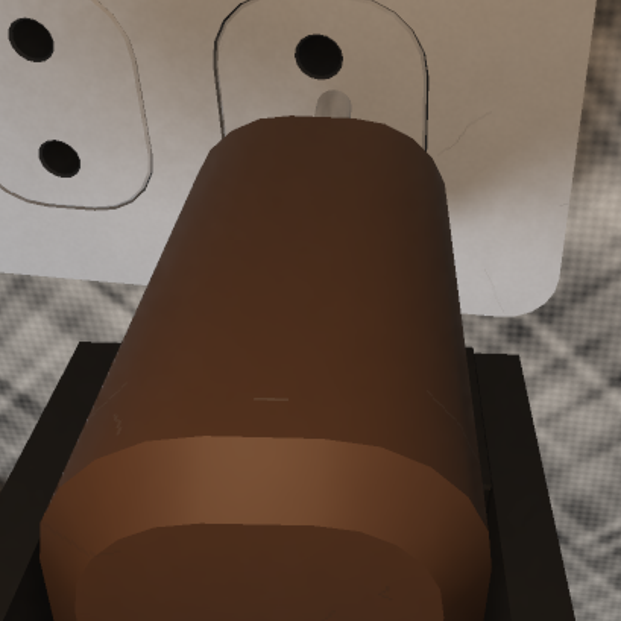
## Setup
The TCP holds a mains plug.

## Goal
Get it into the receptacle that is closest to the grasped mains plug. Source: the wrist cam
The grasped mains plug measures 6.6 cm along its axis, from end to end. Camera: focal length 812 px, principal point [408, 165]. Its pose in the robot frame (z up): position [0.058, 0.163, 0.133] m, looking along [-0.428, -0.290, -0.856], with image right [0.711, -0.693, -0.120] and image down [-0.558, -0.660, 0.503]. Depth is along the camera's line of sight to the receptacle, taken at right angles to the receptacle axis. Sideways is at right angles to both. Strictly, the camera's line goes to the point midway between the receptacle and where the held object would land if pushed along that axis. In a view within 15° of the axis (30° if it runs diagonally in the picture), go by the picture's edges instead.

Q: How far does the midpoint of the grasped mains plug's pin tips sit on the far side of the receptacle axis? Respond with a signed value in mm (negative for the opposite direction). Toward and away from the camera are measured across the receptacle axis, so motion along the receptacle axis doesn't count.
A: 1

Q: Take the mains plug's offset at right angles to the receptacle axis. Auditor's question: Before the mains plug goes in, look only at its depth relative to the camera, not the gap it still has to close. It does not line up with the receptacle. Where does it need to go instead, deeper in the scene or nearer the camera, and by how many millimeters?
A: Nearer the camera, 1 mm

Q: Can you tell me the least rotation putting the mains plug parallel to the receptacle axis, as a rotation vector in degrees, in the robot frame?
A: [-3, -8, 0]

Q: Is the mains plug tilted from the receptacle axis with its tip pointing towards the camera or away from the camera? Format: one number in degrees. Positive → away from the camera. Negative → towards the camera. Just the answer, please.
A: 6

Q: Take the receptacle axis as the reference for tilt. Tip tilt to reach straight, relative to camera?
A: 6° toward the camera.

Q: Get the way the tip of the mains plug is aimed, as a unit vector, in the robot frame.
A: [-0.14, 0.06, -0.99]

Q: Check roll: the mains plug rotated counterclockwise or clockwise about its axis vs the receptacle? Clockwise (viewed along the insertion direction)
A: Clockwise

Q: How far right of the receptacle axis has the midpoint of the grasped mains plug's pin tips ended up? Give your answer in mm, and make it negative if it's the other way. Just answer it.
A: 4

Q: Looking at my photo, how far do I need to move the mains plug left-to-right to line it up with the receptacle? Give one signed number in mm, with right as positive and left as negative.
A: -4 mm

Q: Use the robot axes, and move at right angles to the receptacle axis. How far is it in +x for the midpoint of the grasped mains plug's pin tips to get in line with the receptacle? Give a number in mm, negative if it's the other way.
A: -1

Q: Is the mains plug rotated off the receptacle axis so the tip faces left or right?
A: Left

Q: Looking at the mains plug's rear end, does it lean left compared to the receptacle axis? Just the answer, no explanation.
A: No

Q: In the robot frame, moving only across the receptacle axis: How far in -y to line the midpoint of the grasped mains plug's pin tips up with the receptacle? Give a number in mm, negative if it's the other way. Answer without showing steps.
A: -4

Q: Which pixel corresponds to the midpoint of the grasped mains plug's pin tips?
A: [333, 171]

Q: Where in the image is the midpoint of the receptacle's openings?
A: [321, 120]

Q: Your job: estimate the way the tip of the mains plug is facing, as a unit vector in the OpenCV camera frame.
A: [-0.02, -0.46, 0.89]

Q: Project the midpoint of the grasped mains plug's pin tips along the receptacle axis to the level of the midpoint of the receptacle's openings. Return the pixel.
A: [346, 137]

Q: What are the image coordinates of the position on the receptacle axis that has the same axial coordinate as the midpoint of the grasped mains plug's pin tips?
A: [306, 153]
